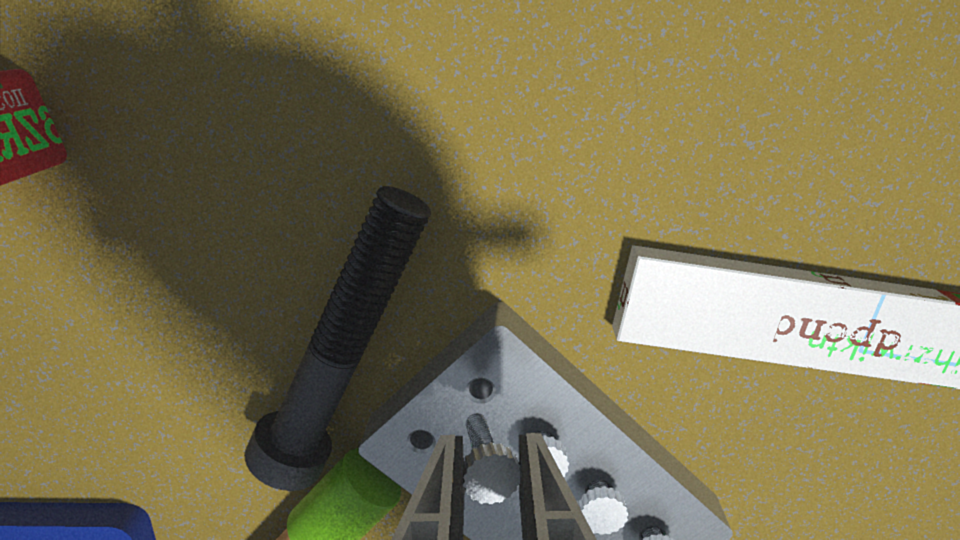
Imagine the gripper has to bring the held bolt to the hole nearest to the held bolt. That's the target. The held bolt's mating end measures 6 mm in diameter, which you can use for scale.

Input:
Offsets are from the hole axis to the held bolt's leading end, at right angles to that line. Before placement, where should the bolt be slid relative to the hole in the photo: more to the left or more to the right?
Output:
It should be slid more to the right.
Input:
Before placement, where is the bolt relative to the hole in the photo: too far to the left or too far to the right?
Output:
It's too far to the left.
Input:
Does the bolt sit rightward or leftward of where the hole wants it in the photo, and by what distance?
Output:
Leftward, 0.8 mm
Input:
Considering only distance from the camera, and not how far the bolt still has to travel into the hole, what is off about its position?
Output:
It is too far from the camera
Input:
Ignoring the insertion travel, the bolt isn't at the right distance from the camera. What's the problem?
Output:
It's too far from the camera.
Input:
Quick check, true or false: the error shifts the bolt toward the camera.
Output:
False
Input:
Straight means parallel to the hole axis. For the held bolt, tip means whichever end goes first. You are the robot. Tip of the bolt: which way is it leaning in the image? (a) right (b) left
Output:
b
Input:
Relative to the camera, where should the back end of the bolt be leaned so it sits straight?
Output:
Away from the camera
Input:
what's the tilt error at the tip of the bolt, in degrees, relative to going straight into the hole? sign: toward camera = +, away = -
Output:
-3°
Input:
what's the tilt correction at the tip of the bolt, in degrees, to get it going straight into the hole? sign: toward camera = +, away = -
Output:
+3°
